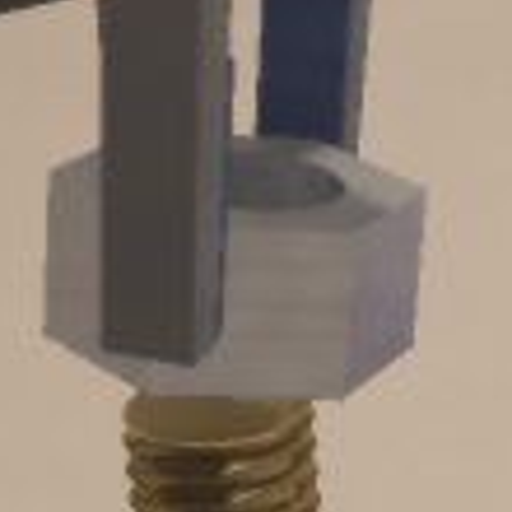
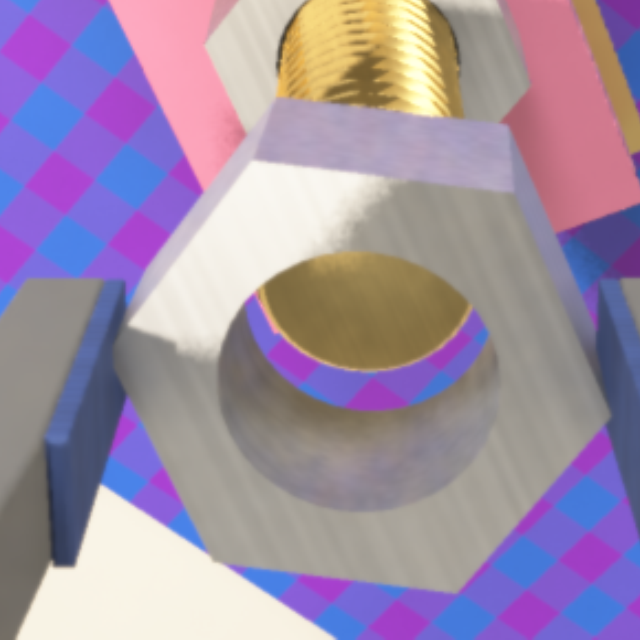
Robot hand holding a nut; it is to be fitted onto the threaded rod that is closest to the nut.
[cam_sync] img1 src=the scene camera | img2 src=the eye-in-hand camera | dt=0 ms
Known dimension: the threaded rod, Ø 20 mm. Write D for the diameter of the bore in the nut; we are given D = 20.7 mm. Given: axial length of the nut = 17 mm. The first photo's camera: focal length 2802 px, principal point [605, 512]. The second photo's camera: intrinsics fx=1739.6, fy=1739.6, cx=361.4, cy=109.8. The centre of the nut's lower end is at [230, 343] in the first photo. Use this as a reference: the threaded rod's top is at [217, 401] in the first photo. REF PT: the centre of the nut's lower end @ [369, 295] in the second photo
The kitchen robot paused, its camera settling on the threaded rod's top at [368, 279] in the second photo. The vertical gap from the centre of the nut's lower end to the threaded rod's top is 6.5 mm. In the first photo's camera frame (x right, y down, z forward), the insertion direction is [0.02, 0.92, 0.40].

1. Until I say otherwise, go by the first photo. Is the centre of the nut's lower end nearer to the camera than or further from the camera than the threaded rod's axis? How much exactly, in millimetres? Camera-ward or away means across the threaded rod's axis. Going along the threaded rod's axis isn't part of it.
1 mm nearer
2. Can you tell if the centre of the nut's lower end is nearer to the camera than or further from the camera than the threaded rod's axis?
nearer
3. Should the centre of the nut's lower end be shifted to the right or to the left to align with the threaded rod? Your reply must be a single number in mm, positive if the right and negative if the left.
-2
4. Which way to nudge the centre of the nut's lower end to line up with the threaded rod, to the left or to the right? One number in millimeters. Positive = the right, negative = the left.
-2
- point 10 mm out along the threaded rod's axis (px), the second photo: [368, 339]
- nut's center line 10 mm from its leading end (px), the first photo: [236, 247]
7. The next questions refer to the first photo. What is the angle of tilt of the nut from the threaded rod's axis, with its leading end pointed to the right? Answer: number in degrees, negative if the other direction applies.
-7.6
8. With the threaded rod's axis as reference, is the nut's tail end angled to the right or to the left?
right
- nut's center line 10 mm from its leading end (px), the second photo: [363, 345]
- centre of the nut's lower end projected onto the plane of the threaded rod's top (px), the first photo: [235, 403]
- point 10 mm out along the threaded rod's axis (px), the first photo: [209, 308]
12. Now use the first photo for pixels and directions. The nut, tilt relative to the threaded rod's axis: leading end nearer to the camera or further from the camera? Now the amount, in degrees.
0.3° nearer
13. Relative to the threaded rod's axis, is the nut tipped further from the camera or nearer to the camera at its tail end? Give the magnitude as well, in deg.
0.3° further
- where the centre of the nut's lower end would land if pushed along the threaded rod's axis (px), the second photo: [369, 258]
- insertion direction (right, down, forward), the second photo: [0.00, -0.39, 0.92]
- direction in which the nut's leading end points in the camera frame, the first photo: [-0.11, 0.92, 0.38]
